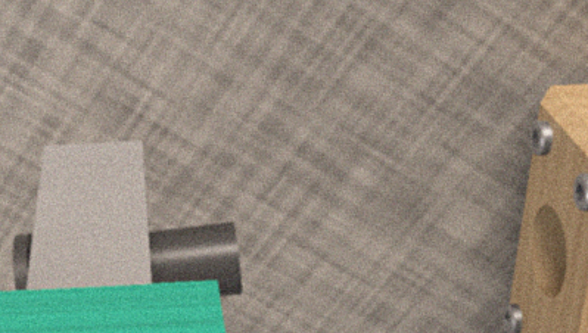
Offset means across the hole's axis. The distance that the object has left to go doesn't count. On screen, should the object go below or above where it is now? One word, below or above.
below

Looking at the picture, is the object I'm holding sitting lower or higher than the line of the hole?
higher

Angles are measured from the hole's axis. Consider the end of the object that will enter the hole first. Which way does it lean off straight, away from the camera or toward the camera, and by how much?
Toward the camera, 3°

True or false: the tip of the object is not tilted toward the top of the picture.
False

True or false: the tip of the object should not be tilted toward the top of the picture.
True

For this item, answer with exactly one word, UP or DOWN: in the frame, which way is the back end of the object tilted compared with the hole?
DOWN
